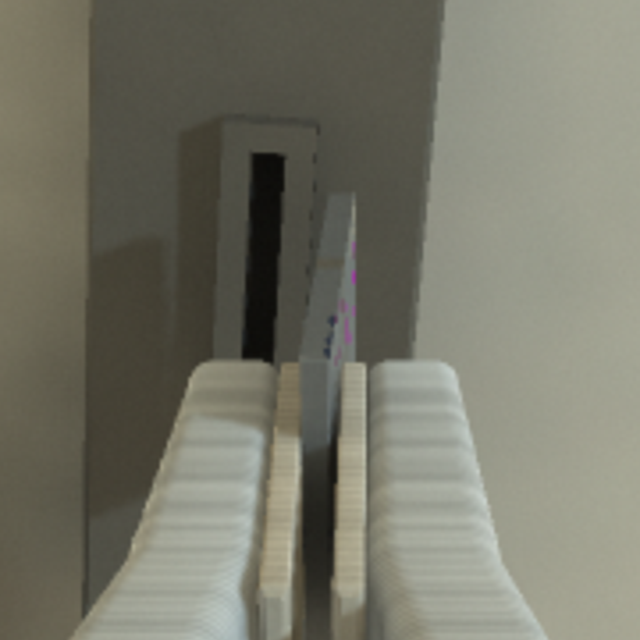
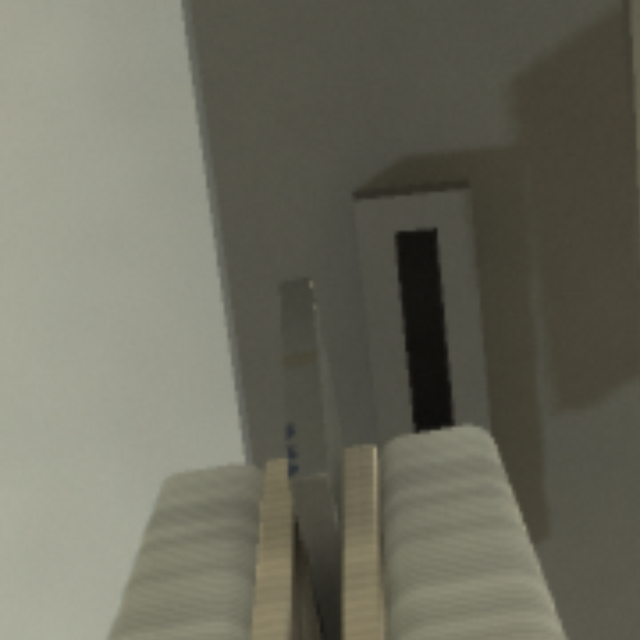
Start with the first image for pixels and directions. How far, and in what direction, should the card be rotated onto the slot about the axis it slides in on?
4.2 degrees clockwise
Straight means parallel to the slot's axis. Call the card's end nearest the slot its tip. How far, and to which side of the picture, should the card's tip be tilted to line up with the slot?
2.5° to the left
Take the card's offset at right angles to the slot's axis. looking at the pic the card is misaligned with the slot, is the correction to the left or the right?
to the left
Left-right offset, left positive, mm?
-7 mm
